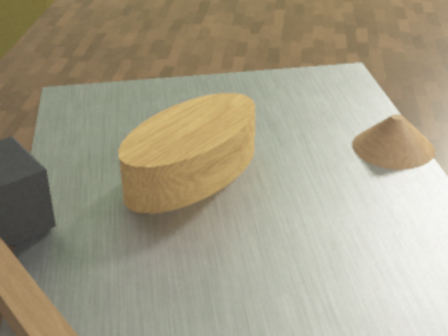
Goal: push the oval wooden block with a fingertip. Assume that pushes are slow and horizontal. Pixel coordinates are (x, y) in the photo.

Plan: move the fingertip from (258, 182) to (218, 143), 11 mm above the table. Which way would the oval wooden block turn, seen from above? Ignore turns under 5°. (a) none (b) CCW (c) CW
b
